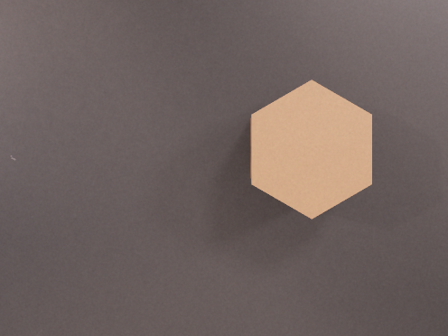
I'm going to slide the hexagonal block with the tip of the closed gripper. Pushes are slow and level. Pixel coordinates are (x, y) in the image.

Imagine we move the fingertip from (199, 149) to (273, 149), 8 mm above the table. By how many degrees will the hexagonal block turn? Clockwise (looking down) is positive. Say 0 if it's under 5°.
0
